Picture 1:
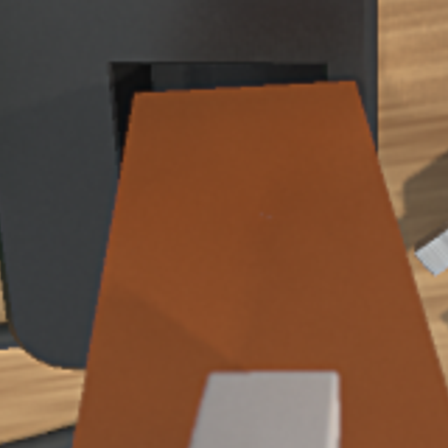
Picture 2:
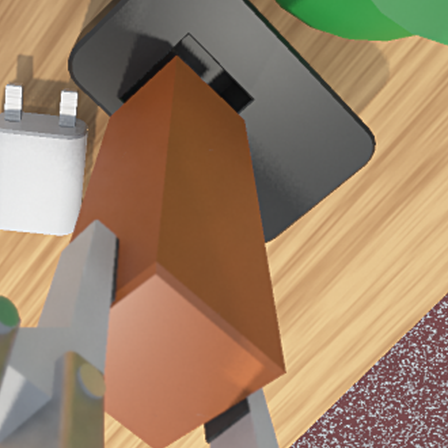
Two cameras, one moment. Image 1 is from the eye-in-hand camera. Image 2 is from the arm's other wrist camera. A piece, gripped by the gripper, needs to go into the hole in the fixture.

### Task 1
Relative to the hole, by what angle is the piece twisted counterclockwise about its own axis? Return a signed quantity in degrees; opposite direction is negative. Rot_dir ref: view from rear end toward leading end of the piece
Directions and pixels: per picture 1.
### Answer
1.1
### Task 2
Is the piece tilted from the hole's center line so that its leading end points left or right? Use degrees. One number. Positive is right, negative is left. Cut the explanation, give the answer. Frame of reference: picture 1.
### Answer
-7.0
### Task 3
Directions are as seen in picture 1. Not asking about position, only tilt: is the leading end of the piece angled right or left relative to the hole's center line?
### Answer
left
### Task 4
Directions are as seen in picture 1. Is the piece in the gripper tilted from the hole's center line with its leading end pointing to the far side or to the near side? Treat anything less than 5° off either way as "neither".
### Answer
neither
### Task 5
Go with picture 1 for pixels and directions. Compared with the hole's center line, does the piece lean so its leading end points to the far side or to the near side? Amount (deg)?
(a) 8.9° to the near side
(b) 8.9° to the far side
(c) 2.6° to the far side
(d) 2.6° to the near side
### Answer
c
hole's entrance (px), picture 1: (222, 162)
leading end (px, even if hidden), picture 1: (252, 183)
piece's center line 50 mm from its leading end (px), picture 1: (262, 352)
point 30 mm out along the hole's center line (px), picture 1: (196, 248)
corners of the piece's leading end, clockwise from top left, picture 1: (144, 97), (346, 86), (351, 262), (162, 276)
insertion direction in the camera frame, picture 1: [0.00, -0.41, 0.91]
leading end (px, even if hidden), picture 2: (176, 117)
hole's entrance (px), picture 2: (186, 99)
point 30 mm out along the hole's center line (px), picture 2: (193, 129)
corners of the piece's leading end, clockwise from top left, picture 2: (114, 115), (177, 58), (239, 118), (176, 171)
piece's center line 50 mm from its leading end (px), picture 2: (170, 196)
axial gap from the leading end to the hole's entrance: 8 mm
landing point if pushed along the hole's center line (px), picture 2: (175, 109)
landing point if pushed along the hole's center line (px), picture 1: (257, 162)
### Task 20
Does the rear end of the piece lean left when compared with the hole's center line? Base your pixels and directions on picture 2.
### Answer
yes
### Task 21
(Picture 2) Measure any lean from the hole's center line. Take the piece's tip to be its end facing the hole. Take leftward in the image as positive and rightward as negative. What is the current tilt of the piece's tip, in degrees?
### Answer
-5.9°
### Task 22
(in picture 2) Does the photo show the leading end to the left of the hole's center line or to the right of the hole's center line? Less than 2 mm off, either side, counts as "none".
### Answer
left
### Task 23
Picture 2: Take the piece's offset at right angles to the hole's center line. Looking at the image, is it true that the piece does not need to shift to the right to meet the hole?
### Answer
No
